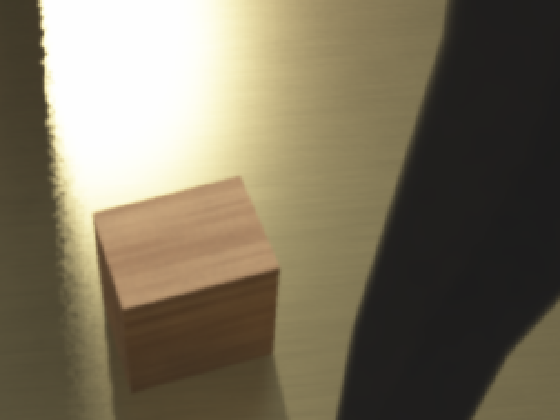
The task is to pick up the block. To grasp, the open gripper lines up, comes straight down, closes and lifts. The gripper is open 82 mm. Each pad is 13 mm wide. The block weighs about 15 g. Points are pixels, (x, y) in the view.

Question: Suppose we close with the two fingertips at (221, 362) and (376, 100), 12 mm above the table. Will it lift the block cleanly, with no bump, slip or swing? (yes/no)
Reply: no
